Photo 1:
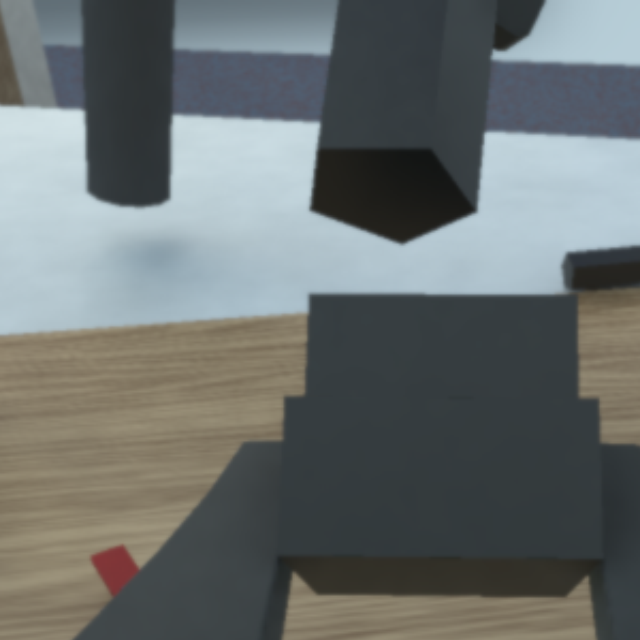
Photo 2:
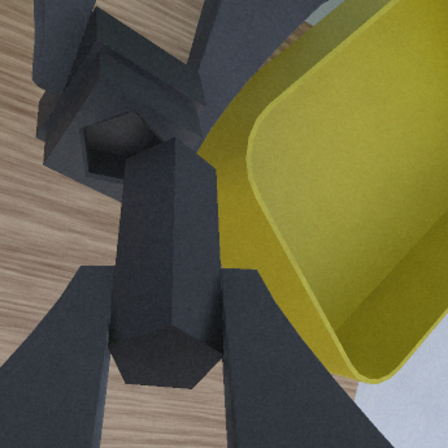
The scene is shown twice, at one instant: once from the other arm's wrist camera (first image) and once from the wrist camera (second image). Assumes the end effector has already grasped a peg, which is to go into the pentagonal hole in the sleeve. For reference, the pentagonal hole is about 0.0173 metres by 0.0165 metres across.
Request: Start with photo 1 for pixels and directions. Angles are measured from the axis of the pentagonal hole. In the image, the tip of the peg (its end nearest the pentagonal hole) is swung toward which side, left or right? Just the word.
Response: left
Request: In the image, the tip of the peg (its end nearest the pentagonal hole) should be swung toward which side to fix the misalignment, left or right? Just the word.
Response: right
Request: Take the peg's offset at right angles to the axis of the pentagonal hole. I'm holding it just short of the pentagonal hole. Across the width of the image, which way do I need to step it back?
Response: To the right.
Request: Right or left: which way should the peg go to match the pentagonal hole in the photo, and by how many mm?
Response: Right, 5.7 mm
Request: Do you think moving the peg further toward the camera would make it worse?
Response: Yes
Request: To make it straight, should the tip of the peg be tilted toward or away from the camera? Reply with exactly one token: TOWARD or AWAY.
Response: AWAY
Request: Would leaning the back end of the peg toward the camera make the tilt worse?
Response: No
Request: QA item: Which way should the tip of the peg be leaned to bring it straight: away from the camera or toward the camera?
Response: The tip should be leaned 3° away from the camera.
